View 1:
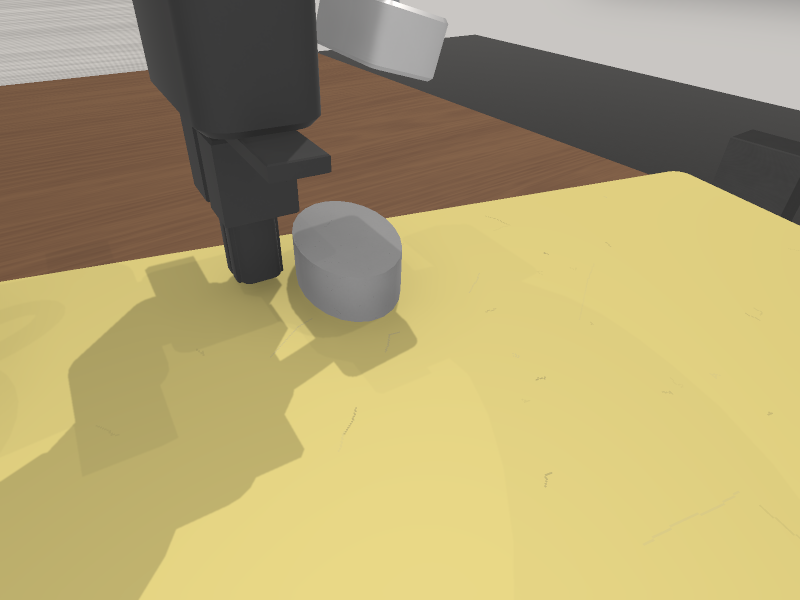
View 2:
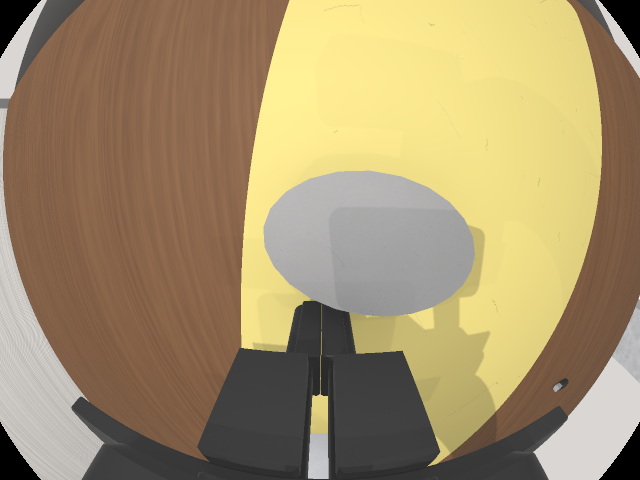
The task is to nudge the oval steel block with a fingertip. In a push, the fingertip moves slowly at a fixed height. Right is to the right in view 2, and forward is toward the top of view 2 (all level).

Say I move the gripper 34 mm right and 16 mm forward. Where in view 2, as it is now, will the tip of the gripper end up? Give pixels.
[403, 288]

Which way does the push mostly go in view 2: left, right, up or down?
right

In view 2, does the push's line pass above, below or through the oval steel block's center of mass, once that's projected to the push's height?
Below it

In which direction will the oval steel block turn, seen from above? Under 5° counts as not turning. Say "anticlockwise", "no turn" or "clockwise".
anticlockwise
